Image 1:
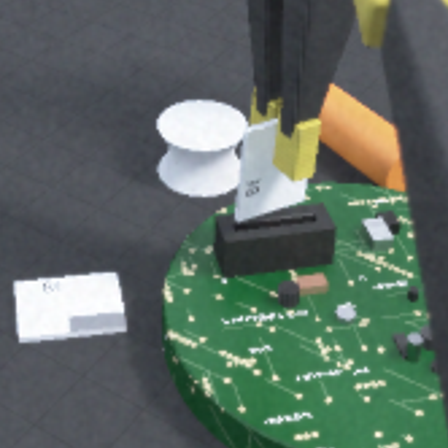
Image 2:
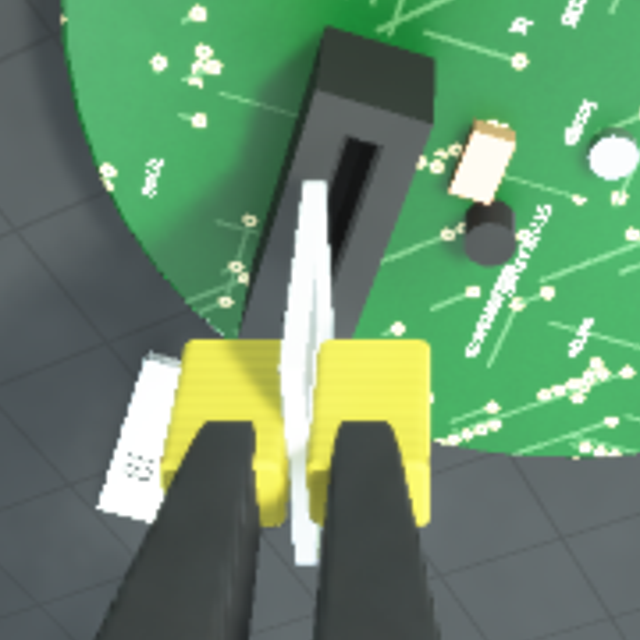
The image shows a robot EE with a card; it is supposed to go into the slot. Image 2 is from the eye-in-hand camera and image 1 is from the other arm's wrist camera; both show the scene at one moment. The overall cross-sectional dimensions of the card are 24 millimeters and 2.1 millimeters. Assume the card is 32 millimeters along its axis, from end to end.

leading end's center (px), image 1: (269, 209)
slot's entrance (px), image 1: (275, 221)
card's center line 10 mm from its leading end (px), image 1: (273, 182)
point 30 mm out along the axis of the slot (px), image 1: (281, 138)
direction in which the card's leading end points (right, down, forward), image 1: [-0.06, 0.90, 0.43]
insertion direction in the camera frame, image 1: [-0.01, 0.90, 0.44]
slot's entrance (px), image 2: (329, 238)
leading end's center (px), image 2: (320, 277)
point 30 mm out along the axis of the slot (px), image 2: (307, 421)
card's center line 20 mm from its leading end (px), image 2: (308, 392)
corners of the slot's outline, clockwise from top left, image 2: (347, 140), (377, 148), (314, 326), (286, 319)
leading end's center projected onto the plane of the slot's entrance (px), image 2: (323, 252)
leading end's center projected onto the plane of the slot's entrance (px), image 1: (268, 222)
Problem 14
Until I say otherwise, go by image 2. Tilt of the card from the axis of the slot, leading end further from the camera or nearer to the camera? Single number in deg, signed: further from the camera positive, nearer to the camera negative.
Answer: 3
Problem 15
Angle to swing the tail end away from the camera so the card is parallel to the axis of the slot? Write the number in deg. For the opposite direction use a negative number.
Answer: 3
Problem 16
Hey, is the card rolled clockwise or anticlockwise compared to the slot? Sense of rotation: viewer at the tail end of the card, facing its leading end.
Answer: anticlockwise
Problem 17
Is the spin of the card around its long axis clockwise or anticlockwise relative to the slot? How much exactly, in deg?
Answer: 18° anticlockwise
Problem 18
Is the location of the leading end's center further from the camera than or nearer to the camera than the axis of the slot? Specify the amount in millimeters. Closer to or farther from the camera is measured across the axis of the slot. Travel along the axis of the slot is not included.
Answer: 2 mm further
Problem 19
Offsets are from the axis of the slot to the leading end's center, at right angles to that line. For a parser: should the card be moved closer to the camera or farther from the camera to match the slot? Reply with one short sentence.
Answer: It should be moved closer to the camera.
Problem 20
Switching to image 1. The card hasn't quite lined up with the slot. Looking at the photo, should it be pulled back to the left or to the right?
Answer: It should be pulled back to the right.
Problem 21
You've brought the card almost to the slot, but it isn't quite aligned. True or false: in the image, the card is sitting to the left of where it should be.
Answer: True
